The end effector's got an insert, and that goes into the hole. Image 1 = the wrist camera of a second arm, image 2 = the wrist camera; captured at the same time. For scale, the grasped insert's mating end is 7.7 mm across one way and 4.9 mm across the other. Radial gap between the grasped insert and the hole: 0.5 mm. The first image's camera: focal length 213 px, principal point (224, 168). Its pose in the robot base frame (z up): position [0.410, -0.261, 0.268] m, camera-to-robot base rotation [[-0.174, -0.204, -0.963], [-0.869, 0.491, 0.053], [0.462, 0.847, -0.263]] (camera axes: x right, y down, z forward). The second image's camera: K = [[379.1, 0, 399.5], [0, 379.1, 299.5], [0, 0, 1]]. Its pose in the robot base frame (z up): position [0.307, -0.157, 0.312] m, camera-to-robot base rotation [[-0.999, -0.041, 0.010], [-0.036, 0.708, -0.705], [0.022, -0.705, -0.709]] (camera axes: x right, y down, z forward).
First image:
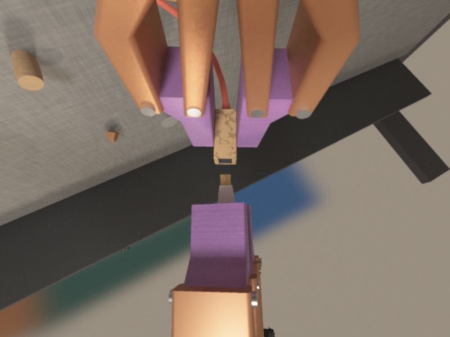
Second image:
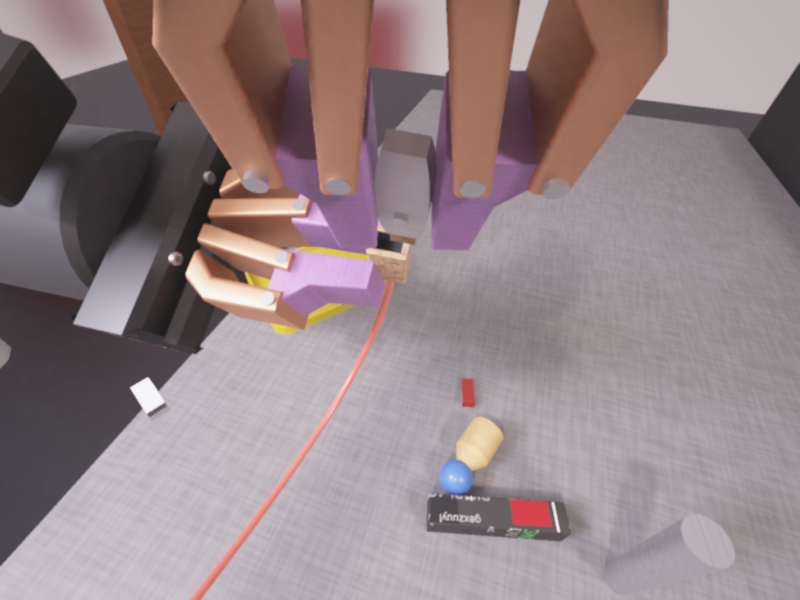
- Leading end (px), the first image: (225, 175)
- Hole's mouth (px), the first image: (225, 161)
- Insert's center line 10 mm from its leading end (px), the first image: (226, 195)
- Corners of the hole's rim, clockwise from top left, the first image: (218, 158), (231, 158), (231, 163), (219, 163)
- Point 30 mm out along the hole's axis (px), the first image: (224, 225)
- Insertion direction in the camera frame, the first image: [0.01, -0.98, 0.20]
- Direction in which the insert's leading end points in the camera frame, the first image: [-0.03, -0.98, 0.22]
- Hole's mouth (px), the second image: (389, 242)
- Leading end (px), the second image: (404, 236)
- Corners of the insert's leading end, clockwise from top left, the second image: (393, 226), (418, 231), (414, 245), (390, 240)
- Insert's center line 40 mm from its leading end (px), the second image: (406, 143)
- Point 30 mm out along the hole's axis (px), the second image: (386, 190)
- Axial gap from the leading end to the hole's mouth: 6 mm
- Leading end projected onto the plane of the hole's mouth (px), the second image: (403, 244)
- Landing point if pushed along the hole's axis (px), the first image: (225, 163)

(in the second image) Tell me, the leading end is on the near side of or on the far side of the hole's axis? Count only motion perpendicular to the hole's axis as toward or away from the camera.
Near side

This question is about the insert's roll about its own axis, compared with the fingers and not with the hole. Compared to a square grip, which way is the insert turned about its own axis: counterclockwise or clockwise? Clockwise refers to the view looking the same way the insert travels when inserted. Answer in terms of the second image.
Clockwise

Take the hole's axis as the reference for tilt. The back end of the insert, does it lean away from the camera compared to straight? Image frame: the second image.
Yes

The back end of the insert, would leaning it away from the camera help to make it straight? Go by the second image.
No
